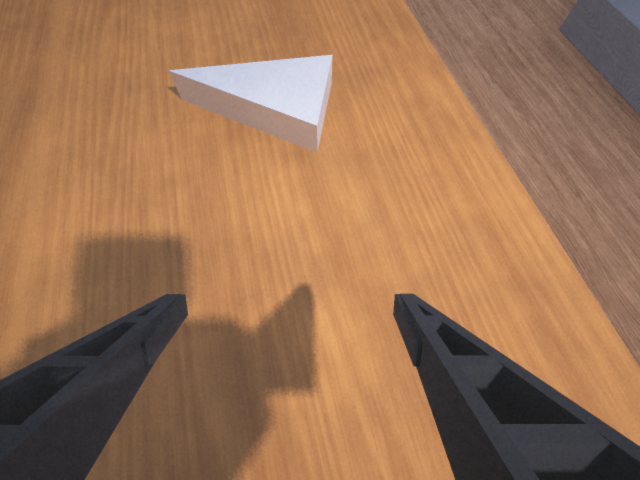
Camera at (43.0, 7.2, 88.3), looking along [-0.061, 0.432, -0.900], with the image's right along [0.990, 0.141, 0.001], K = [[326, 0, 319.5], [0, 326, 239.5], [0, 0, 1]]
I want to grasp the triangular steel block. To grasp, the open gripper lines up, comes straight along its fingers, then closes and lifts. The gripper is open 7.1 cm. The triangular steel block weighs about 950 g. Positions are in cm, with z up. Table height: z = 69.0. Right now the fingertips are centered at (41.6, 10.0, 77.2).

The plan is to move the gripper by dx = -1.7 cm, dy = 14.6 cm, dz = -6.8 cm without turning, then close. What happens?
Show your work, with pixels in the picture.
Open fingertips: (261, 129) and (359, 129)
Their height above the table: 1.5 cm
Way in: clear.
The fingers overlap it by 1.5 cm from their tips.
They meet a corner or a slope.
That's too steep for friction to hold.
Answer: It slips out as the fingers close.
